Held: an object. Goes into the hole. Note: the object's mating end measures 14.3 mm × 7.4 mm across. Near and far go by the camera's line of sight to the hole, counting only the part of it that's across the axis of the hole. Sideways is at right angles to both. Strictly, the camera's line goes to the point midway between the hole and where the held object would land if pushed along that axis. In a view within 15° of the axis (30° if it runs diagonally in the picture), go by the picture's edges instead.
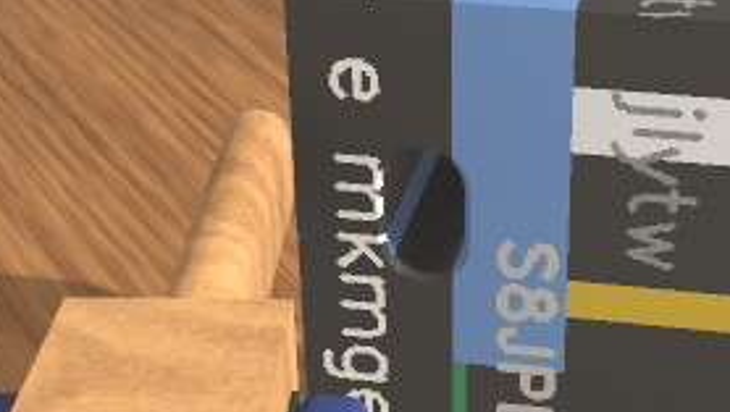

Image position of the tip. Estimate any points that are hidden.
[260, 167]
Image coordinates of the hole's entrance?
[423, 215]
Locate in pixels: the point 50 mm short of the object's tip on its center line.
[191, 387]
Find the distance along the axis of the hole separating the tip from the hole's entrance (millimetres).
1.0 mm
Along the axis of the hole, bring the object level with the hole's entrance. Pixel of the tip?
[262, 164]
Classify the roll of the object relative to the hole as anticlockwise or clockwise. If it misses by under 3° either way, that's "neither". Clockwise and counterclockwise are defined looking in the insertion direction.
neither
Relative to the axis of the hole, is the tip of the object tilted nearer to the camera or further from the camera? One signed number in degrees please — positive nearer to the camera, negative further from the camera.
-7
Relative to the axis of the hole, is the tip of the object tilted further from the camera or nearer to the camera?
Further
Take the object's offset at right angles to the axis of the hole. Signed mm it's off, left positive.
19.0 mm
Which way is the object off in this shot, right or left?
It's off to the left.
